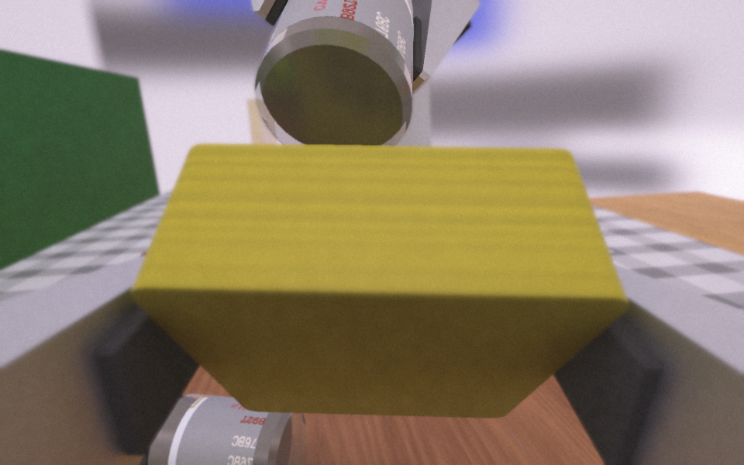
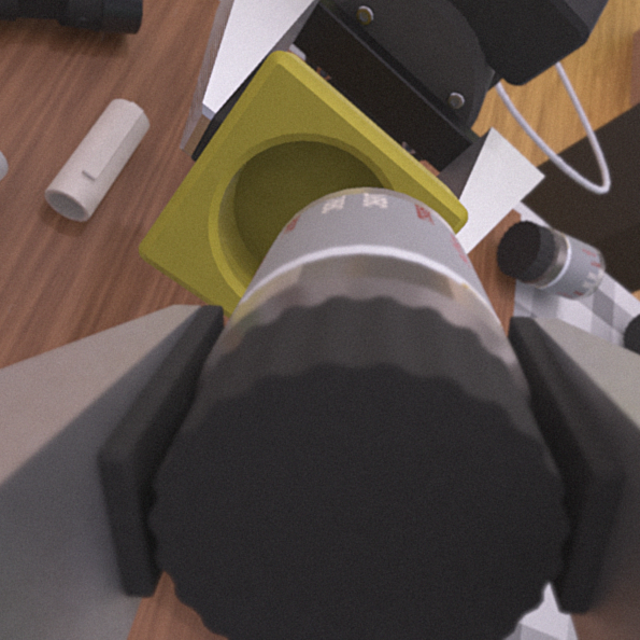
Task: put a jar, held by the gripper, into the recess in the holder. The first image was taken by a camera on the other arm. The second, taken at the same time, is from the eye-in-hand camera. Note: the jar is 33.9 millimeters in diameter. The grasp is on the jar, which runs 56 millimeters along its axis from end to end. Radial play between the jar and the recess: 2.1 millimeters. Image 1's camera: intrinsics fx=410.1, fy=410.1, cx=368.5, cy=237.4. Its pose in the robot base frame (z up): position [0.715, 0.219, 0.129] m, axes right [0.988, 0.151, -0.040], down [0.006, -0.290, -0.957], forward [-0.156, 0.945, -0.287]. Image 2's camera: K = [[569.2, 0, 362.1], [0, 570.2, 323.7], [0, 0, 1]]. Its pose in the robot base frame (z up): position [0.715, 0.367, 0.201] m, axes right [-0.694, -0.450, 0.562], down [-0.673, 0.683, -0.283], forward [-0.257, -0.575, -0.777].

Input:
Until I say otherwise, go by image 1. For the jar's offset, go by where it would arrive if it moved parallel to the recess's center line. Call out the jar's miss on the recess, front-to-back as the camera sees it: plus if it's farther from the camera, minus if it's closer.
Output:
-5.7 mm
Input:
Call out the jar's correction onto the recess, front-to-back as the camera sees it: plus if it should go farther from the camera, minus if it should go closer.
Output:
+5.7 mm
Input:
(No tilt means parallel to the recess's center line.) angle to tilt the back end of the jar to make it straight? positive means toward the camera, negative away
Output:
+2°
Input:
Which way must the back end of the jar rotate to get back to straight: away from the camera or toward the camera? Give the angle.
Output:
Toward the camera, 2°
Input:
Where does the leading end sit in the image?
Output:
[332, 113]
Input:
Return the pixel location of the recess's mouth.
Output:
[375, 243]
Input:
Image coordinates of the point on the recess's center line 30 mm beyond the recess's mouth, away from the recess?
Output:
[377, 134]
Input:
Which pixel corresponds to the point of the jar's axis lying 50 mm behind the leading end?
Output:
[354, 7]
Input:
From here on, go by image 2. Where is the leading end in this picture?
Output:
[367, 287]
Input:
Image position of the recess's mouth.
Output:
[306, 235]
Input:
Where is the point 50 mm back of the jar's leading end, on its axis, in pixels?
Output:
[360, 489]
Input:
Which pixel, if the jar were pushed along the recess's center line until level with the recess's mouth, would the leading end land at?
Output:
[361, 239]
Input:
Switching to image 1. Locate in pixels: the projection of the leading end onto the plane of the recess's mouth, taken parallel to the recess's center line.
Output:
[319, 220]
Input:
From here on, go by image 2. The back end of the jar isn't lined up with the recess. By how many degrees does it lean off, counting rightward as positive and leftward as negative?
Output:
-3°
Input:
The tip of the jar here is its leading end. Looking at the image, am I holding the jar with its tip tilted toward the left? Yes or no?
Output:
No
